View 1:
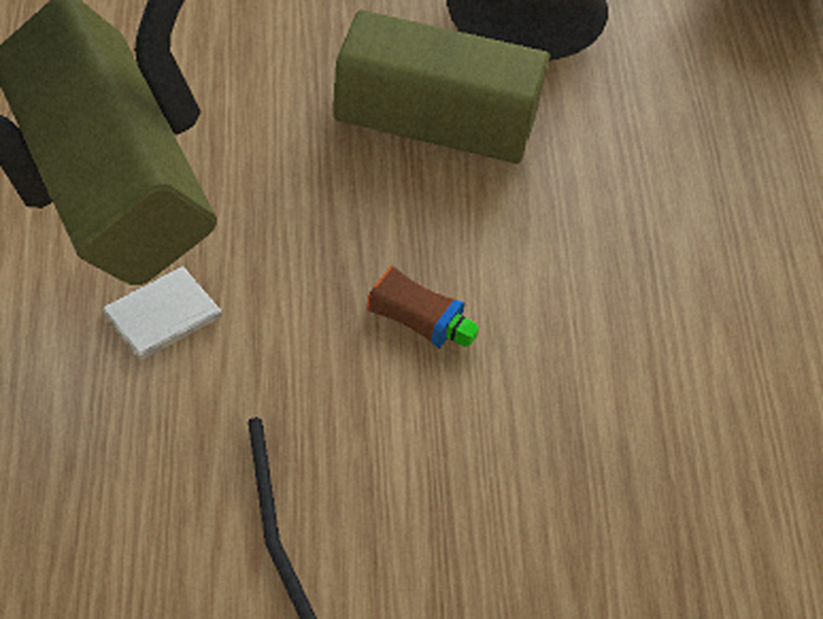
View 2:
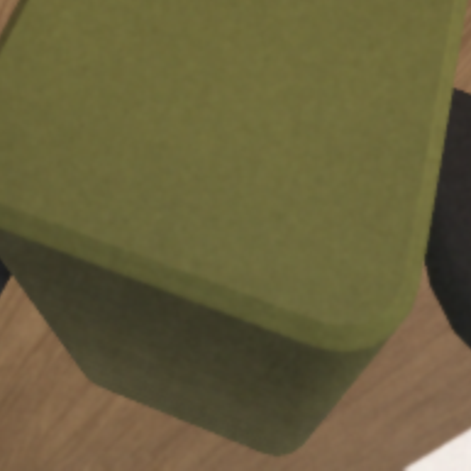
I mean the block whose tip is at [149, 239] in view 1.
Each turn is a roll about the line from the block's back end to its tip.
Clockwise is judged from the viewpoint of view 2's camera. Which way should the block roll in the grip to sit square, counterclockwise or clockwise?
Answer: Counterclockwise

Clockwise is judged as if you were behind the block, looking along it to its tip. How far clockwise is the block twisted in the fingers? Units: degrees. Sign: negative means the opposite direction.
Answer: +17

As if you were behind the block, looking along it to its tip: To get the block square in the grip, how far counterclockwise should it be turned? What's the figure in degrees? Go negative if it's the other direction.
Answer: +17
